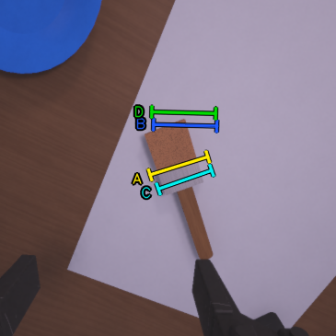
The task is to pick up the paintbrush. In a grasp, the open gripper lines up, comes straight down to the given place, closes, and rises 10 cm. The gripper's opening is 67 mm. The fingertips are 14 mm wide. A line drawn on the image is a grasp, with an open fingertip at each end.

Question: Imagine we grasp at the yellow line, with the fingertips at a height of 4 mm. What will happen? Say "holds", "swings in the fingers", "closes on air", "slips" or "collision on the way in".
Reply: holds
